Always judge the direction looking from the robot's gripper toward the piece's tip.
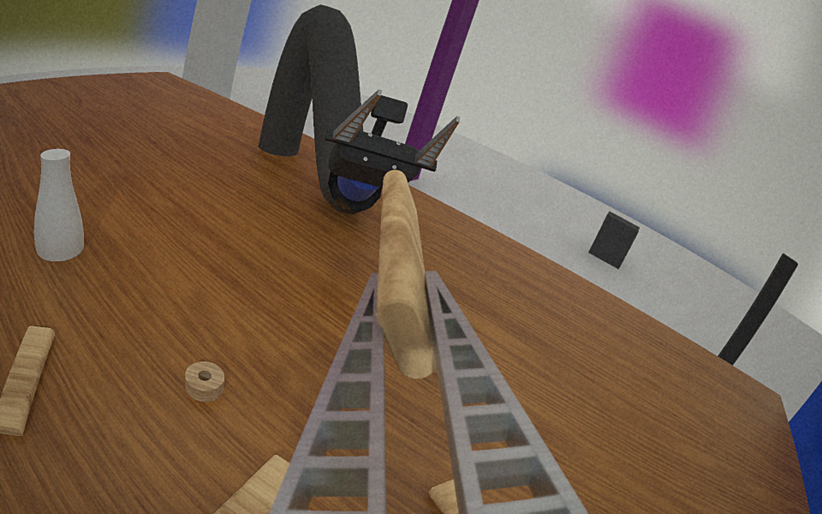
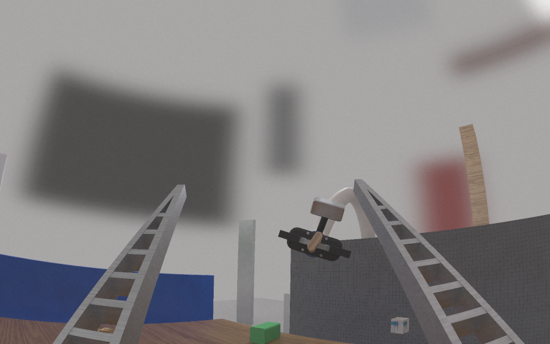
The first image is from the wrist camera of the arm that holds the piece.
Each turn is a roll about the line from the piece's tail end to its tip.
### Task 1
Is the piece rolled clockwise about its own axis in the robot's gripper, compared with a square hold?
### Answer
no
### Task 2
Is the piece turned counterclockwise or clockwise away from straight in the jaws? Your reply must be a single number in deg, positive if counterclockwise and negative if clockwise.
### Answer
17
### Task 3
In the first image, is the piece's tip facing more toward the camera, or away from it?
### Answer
away
